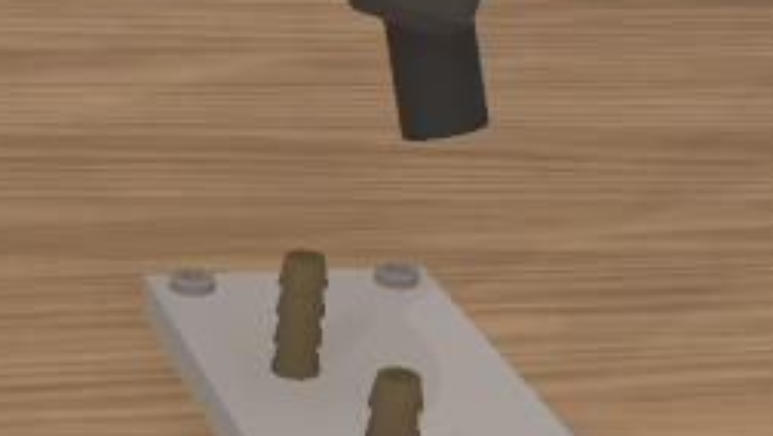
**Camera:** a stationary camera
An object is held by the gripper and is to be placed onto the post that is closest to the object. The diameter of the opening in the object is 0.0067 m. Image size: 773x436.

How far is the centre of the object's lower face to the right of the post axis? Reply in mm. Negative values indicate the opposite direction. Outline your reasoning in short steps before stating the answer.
Lower end at (445, 132), post at (398, 375)
Gap along the axis ≈ 27.2 mm
Pushed straight on, it lands at (420, 363)
Its miss has a component of 19.9 px to the right
Scale that way ≈ 8.97 px/mm
Offset = 19.9 / 8.97 = 2.2 mm
So: +2.2

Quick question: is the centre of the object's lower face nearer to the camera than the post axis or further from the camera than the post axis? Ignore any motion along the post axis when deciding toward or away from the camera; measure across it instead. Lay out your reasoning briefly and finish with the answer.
Lower end at (445, 132), post at (398, 375)
Gap along the axis ≈ 27.2 mm
Pushed straight on, it lands at (420, 363)
Its miss has a component of 14.2 px further from the camera
Scale that way ≈ 3.38 px/mm
Offset = 14.2 / 3.38 = 4.2 mm
So: further

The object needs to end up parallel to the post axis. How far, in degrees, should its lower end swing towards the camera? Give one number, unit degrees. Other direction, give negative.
-9

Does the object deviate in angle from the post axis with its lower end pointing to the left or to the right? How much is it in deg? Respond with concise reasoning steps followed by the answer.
Lower end at (445, 132)
10 mm back along its center line: (431, 40)
If it were straight, that would be at (455, 42)
The difference has a component of 23.7 px to the left
At about 9.4 px/mm, that's 23.7 / 9.4 = 2.5 mm
Its back end leans asin(2.5 / 10) = 14° that way, so its lower end points to the right
So: right, 14°
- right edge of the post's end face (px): (420, 377)
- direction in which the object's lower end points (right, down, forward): [0.19, 0.95, 0.23]
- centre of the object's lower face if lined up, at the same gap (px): (423, 142)
